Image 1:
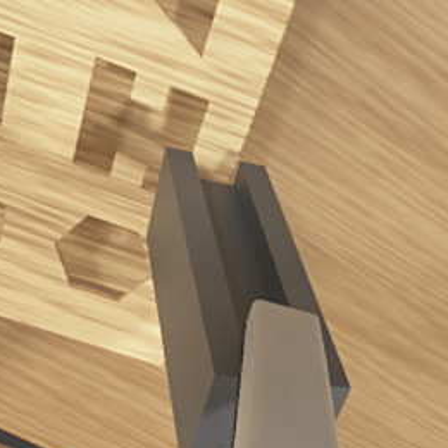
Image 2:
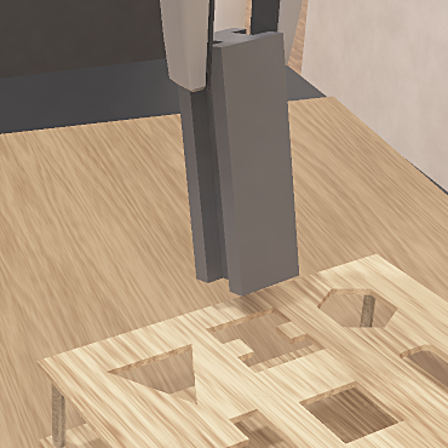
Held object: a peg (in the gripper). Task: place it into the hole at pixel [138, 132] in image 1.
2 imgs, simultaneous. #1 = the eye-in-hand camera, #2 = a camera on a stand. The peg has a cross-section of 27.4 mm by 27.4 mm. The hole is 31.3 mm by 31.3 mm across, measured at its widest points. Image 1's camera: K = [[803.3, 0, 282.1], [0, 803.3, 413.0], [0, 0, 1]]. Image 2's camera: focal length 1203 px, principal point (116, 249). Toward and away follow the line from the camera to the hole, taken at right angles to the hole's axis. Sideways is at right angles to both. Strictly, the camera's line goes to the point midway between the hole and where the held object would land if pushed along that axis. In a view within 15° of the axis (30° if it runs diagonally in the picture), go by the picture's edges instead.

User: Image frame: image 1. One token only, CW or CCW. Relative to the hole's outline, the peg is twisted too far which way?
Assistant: CCW
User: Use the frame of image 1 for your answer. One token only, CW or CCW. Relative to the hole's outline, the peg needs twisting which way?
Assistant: CW
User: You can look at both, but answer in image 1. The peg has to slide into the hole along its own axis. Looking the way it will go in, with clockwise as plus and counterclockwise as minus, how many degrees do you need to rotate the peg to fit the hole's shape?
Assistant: +4°
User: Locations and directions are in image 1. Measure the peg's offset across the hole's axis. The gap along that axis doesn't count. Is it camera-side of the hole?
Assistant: No.
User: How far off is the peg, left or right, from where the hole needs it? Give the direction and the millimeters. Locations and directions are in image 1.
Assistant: 22.4 mm right
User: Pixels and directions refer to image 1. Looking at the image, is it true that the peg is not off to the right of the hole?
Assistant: No
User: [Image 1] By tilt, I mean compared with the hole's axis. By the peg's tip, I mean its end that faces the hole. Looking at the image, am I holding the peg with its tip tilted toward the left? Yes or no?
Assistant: Yes
